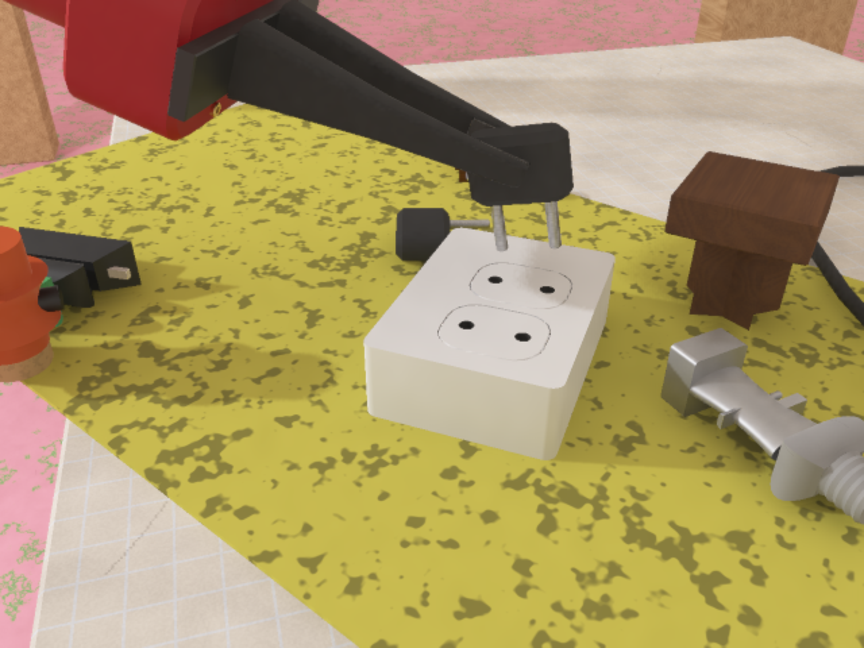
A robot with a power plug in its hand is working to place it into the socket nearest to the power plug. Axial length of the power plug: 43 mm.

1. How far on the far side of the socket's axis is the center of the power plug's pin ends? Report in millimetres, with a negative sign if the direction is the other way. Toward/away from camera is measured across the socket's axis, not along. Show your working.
Tip at x=528, y=248, socket at x=521, y=284
Gap along the axis ≈ 10.3 mm
Pushed straight in, it lands at x=526, y=273
Its miss has a component of 11.6 px away from the camera
Scale that way ≈ 1.39 px/mm
Offset = 11.6 / 1.39 = 8.3 mm
Answer: +8.3

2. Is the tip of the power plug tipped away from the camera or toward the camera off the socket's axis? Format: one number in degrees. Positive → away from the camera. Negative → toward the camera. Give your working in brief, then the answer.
Tip at x=528, y=248
30 mm back along its center line: x=518, y=168
If it were straight, that would be at x=535, y=168
The difference has a component of 0.7 px away from the camera
At about 1.14 px/mm, that's 0.7 / 1.14 = 0.6 mm
Its upper end leans asin(0.6 / 30) = 1° that way, so its tip points toward the camera
Answer: -1

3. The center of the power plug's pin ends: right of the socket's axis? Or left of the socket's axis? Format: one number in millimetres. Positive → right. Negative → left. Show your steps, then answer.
Tip at x=528, y=248, socket at x=521, y=284
Gap along the axis ≈ 10.3 mm
Pushed straight in, it lands at x=526, y=273
Its miss has a component of 4.9 px right
Scale that way ≈ 2.81 px/mm
Offset = 4.9 / 2.81 = 1.7 mm
Answer: +1.7

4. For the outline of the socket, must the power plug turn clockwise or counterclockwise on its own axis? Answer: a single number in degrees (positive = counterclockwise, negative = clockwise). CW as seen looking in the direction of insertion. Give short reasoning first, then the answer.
Across its tip, its midline runs from x=496, y=249 to x=561, y=246
Matched to the socket, that would run from x=497, y=247 to x=560, y=248
So it's rolled about 7° counterclockwise
Answer: -7

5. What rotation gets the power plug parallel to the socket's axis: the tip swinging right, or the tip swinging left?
left

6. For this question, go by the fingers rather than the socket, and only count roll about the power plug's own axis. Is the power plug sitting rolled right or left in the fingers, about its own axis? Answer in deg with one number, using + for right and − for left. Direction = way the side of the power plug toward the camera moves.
0

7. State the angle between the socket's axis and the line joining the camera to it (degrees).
60°

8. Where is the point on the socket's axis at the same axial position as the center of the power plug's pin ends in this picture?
x=522, y=259

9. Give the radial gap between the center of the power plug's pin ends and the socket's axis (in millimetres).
8.6 mm
